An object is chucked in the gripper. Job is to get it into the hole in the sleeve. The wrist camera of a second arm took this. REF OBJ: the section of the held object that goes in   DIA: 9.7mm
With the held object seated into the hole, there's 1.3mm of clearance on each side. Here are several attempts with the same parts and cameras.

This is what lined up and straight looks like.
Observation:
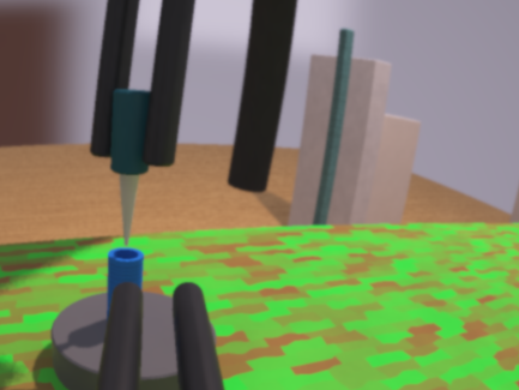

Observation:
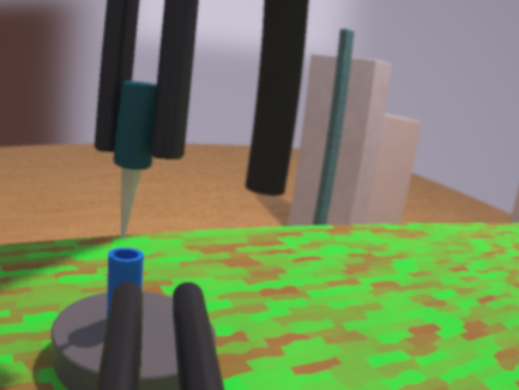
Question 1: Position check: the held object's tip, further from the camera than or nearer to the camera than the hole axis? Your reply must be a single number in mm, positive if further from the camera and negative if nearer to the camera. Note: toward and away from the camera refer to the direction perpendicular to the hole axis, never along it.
-0.9

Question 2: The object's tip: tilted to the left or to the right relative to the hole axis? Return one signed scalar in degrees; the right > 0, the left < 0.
-5

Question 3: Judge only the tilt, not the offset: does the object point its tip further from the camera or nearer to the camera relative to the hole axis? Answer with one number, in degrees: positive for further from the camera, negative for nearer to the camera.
+3

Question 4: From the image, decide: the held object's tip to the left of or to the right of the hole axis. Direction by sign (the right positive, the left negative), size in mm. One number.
-1.9
